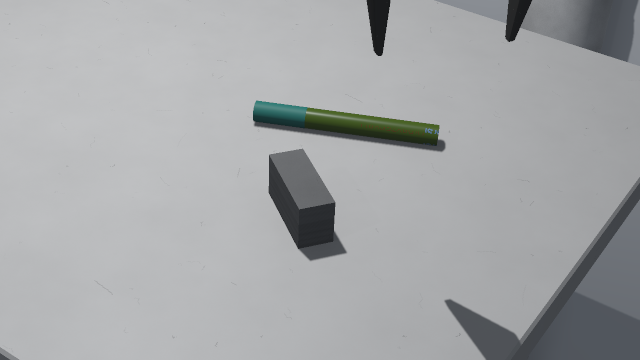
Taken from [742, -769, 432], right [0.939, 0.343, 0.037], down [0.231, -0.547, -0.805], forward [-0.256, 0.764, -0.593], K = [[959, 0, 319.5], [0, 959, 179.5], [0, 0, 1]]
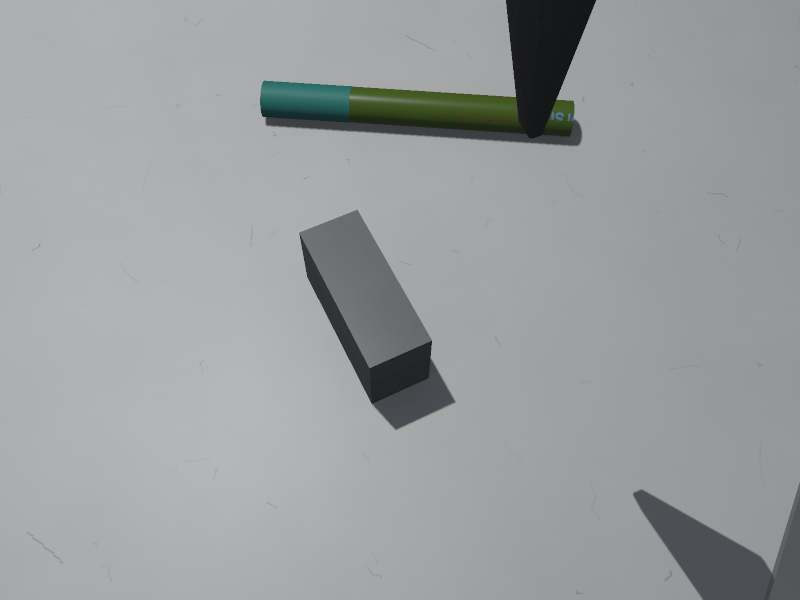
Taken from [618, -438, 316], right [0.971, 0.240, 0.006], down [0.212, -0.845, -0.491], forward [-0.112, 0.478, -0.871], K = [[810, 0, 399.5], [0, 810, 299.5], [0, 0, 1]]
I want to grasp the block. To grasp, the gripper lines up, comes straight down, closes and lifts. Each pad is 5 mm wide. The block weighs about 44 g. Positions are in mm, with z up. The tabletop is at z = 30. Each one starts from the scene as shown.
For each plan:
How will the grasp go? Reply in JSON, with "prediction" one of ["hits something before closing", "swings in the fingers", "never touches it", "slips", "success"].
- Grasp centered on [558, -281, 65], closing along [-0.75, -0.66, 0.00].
{"prediction": "never touches it"}
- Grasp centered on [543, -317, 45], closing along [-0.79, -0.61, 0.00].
{"prediction": "hits something before closing"}
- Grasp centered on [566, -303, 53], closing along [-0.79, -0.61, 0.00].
{"prediction": "success"}
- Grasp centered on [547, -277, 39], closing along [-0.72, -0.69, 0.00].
{"prediction": "success"}
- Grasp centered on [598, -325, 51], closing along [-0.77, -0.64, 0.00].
{"prediction": "never touches it"}
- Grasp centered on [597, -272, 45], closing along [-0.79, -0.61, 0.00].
{"prediction": "hits something before closing"}
